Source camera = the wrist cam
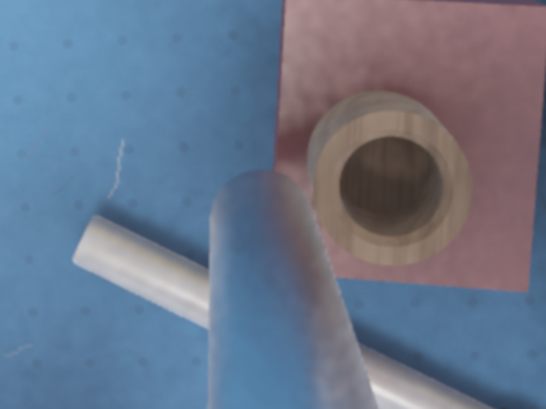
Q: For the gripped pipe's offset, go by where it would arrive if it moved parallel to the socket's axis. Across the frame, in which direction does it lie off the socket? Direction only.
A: left
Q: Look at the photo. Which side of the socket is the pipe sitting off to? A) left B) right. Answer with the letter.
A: A
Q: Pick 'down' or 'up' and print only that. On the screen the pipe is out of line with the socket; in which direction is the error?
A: down
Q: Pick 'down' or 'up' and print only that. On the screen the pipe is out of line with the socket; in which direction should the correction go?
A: up
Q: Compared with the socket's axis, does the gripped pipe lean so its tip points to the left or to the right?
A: Left
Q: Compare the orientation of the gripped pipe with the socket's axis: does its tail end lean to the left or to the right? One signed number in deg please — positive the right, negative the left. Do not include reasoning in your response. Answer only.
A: 2.1
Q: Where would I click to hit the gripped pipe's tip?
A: [261, 220]
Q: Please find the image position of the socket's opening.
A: [391, 188]
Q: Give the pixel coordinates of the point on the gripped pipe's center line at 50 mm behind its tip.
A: [280, 343]
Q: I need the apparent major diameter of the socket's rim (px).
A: 105 px
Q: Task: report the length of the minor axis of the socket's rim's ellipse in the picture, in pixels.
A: 100 px
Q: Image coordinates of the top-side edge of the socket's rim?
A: [392, 138]
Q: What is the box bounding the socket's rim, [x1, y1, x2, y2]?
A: [339, 138, 444, 239]
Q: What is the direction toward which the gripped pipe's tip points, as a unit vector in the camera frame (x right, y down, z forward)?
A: [0.07, -0.08, 0.99]
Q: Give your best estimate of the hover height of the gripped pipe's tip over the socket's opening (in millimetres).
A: 7.3 mm
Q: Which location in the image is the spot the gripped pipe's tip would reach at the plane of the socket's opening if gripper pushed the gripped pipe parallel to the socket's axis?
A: [261, 207]
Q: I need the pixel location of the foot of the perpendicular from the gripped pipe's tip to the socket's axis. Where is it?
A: [397, 200]
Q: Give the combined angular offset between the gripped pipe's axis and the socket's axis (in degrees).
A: 2.2°
